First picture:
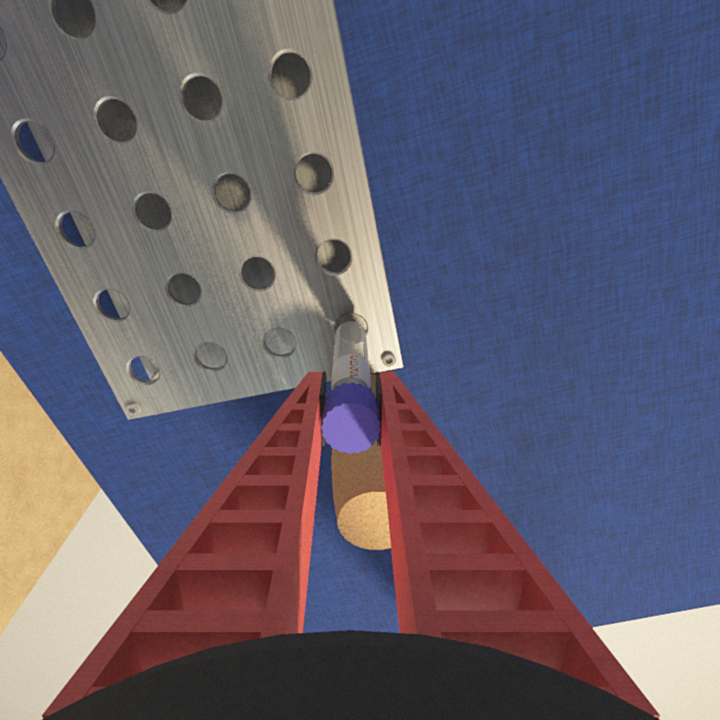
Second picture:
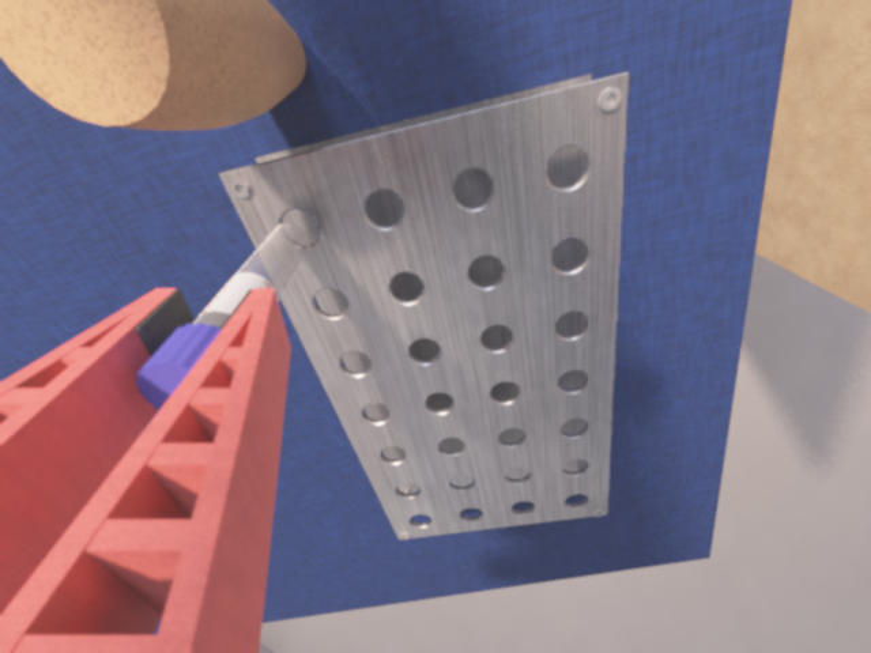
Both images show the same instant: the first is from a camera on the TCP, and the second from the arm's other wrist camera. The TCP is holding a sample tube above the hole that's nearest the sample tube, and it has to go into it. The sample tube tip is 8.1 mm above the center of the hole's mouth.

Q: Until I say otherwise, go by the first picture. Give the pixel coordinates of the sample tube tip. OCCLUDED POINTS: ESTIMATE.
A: (351, 335)
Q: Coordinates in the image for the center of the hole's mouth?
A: (350, 329)
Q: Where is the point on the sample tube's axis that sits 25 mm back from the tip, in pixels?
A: (351, 360)
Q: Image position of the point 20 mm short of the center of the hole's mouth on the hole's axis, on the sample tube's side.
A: (350, 350)
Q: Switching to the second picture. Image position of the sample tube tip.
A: (292, 239)
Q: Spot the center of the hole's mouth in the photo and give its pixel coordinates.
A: (299, 229)
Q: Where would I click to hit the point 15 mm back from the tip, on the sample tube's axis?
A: (277, 260)
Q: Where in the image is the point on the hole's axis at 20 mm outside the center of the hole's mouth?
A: (279, 250)
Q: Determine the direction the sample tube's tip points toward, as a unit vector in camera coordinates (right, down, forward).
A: [0.00, -0.59, 0.81]
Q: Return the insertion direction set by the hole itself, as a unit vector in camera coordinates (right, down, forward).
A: [0.00, -0.53, 0.85]
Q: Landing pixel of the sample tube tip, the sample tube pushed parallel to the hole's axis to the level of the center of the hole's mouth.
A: (299, 231)
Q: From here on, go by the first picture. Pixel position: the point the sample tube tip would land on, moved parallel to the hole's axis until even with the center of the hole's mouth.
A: (351, 326)
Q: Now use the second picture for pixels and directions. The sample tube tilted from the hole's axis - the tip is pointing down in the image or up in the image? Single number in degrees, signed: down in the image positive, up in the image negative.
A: -4
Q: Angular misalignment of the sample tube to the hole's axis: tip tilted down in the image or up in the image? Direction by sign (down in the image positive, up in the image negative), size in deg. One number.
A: -4
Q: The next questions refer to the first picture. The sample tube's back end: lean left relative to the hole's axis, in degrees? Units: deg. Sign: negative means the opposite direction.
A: 0
